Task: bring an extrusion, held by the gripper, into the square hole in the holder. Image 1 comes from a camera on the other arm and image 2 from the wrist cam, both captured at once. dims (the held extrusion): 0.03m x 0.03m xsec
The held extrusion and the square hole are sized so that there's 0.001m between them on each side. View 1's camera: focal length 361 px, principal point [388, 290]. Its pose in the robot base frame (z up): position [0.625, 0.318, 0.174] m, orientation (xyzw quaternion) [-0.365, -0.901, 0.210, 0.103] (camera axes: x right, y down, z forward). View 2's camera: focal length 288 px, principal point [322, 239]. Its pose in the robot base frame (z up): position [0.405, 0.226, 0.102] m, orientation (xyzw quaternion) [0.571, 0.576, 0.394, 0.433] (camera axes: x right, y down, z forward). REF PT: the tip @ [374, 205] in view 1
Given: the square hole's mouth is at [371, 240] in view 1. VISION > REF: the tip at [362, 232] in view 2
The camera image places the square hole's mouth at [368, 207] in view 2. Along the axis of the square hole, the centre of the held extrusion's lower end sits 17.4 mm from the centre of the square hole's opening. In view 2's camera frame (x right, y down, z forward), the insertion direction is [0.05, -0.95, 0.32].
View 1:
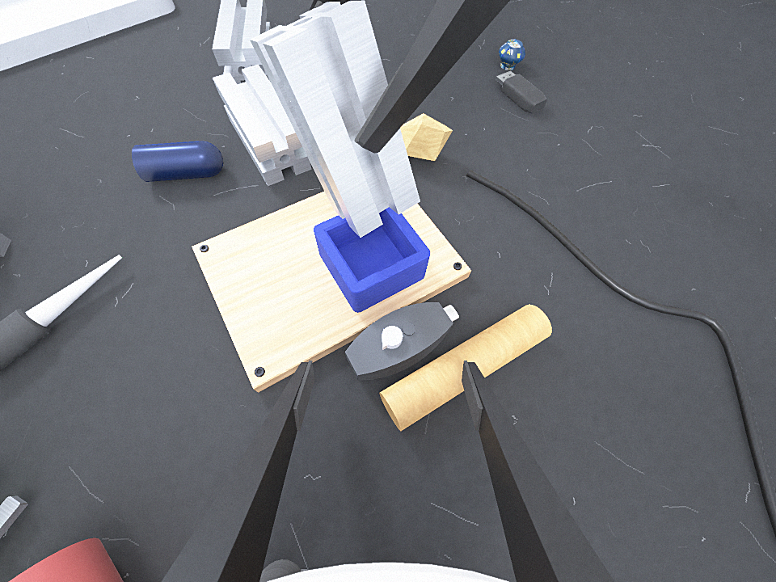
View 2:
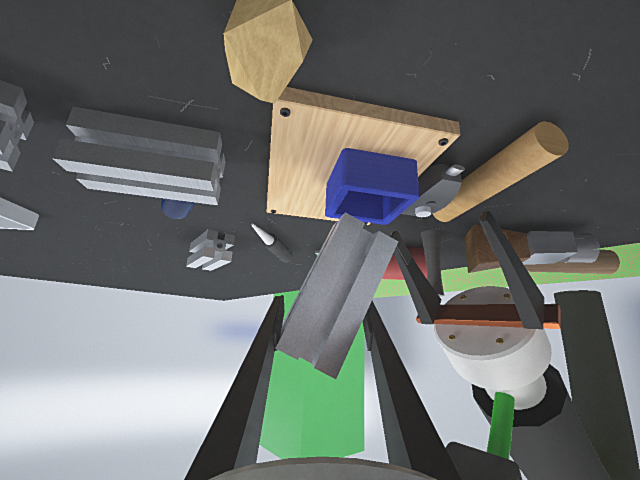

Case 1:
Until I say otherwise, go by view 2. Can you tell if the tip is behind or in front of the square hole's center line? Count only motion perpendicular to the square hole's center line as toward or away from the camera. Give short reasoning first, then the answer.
View 2: tip at [362, 232], square hole at [368, 207]
View 1: tip at [374, 205], square hole at [371, 240]
Let g be the gap along the axis, d the offset away from view 2's camera, and s the offset to the right in view 2
s ≈ -2.8 mm
In view 2 it looks 13.3 mm out along the axis: 0.91 g + 0.42 d = 13.3
In view 1 it looks 15.2 mm out along the axis: 0.57 g - 0.62 d - 0.54 s = 15.2
Solving: g = 17.4 mm, d = -6.1 mm
So: in front
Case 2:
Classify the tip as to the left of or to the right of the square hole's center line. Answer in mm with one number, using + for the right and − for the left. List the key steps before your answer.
Tip at [362, 232], square hole at [368, 207]
Gap along the axis ≈ 17.4 mm
Pushed straight in, it lands at [363, 203]
Its miss has a component of 5.0 px to the left
Scale that way ≈ 1.78 px/mm
Offset = 5.0 / 1.78 = 2.8 mm
So: -2.8
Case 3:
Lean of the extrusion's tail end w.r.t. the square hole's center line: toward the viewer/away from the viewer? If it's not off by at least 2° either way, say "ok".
ok
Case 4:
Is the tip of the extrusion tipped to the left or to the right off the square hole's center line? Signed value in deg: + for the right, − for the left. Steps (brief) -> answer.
Tip at [362, 232]
50 mm back along its center line: [321, 318]
If it were straight, that would be at [362, 329]
The difference has a component of 41.8 px to the left
At about 2.03 px/mm, that's 41.8 / 2.03 = 20.6 mm
Its tail end leans asin(20.6 / 50) = 24° that way, so its tip points to the right
So: +24
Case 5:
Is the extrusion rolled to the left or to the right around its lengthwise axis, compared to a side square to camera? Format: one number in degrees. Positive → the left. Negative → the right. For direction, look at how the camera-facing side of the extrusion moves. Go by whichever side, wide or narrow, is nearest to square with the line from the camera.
-10
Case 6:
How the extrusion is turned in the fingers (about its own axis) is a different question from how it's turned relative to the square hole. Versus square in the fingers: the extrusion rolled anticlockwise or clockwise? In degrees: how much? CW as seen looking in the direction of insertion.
10° clockwise
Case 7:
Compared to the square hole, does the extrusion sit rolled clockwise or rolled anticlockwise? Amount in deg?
0°
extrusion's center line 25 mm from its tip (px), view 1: [354, 154]
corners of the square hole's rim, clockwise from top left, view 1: [326, 230], [382, 204], [417, 250], [358, 280]
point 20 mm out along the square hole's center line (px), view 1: [370, 213]
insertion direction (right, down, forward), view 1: [-0.03, 0.45, 0.89]
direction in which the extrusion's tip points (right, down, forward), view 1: [0.29, 0.65, 0.70]
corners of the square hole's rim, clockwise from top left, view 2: [349, 191], [406, 199], [383, 221], [334, 215]
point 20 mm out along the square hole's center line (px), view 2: [368, 240]
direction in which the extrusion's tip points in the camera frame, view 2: [0.45, -0.86, 0.22]
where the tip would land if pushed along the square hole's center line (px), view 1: [374, 229]
